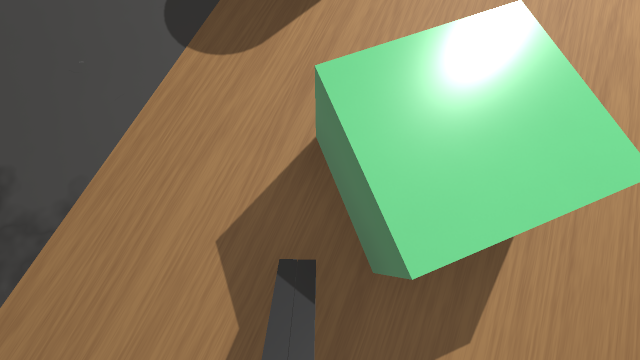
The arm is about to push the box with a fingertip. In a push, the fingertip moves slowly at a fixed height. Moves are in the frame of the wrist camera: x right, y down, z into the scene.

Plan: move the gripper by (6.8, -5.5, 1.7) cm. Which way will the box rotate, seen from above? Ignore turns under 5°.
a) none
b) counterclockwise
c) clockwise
a
